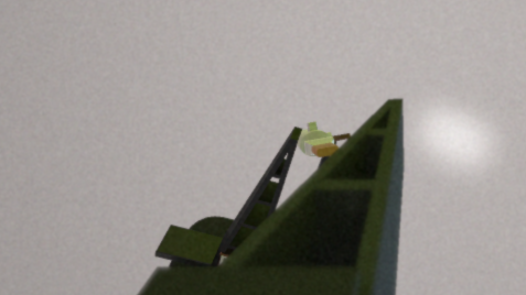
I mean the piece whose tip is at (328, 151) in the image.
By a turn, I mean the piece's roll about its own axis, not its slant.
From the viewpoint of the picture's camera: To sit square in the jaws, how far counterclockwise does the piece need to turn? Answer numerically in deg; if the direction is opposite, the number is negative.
-26
